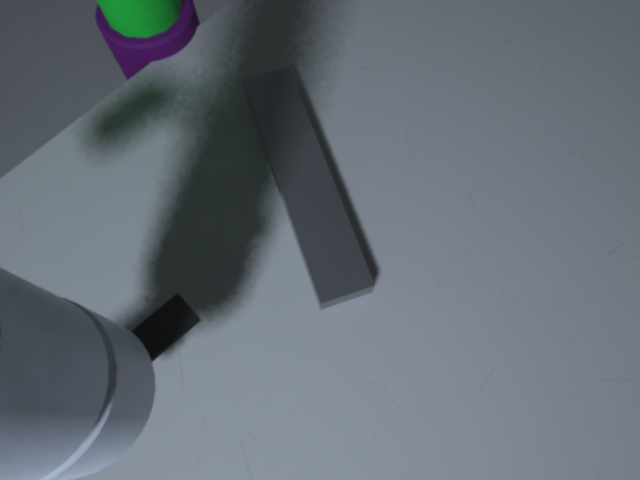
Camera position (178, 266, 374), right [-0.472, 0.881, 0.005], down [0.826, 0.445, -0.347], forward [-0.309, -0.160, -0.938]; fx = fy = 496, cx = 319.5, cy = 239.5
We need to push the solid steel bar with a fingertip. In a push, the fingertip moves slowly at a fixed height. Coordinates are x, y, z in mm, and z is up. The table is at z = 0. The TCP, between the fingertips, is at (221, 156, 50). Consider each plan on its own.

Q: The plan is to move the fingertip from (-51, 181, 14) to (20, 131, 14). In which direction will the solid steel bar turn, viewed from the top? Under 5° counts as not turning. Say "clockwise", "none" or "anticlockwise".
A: anticlockwise

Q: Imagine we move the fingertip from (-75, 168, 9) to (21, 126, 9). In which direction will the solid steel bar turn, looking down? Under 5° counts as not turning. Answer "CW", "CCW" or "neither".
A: CCW

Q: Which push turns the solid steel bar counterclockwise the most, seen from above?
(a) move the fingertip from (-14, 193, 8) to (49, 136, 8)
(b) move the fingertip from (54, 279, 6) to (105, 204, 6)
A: (a)

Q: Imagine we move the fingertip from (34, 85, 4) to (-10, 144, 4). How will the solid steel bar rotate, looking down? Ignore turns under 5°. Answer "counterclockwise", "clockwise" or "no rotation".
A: clockwise

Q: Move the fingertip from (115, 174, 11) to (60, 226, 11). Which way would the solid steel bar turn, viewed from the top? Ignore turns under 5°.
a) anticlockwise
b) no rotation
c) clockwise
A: a

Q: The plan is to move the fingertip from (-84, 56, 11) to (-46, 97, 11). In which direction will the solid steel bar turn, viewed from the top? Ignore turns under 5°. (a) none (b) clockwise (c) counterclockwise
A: a

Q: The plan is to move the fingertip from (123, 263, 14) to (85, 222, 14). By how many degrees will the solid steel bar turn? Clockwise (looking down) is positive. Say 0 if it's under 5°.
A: 0

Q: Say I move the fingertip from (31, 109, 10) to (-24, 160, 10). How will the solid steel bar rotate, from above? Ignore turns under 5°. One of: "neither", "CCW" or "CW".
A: CW

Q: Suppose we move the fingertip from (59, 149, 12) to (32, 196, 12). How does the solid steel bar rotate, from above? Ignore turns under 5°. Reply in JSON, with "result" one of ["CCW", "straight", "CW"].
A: {"result": "CCW"}

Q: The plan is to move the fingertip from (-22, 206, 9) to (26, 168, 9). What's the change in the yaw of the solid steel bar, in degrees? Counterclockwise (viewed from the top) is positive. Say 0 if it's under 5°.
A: -18

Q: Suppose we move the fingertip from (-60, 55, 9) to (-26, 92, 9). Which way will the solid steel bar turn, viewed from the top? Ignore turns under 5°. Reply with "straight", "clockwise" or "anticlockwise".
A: straight

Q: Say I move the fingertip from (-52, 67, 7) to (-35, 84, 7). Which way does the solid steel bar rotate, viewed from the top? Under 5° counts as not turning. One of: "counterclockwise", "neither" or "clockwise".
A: neither
